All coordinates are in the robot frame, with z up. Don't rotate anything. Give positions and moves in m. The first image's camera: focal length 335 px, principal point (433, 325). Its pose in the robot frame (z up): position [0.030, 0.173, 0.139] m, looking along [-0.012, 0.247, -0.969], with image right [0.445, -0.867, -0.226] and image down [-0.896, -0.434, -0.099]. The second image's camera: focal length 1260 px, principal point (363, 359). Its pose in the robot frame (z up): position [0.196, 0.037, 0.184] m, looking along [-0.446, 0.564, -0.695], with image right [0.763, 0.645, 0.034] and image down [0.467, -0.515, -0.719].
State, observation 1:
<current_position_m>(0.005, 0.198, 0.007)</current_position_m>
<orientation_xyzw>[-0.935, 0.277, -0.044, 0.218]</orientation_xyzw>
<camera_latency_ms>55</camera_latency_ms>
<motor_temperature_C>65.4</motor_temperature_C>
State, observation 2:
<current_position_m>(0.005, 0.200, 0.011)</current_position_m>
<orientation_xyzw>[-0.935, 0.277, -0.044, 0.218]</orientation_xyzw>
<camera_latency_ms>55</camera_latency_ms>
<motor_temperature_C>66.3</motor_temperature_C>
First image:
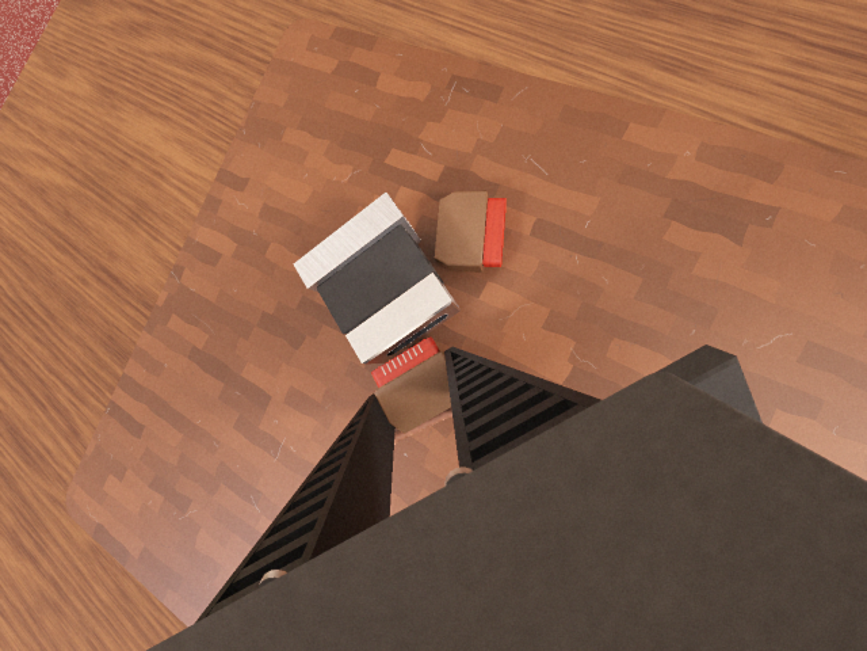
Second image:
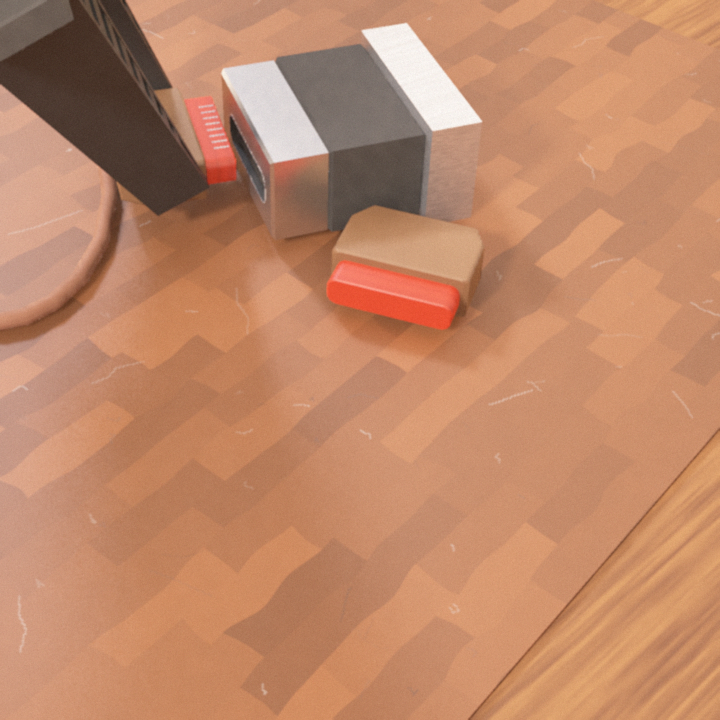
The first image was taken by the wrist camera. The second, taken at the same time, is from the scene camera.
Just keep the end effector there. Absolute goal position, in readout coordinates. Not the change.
(0.005, 0.200, 0.011)
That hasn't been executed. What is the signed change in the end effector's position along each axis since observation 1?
(0.000, 0.002, 0.004)
